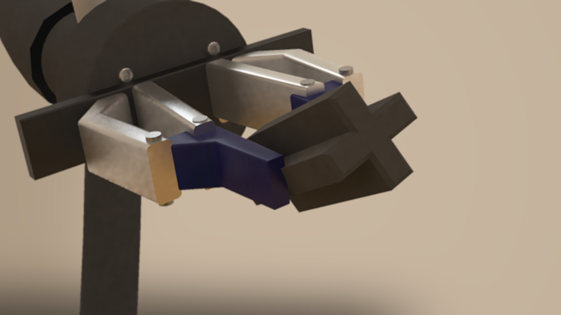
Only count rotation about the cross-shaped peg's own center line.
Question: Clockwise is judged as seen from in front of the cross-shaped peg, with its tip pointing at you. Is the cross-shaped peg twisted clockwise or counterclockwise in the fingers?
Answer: Counterclockwise
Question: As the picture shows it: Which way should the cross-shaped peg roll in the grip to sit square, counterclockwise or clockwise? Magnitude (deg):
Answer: Clockwise, 16 degrees
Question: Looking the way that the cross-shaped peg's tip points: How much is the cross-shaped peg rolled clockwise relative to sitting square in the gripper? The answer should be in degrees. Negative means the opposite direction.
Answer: 16
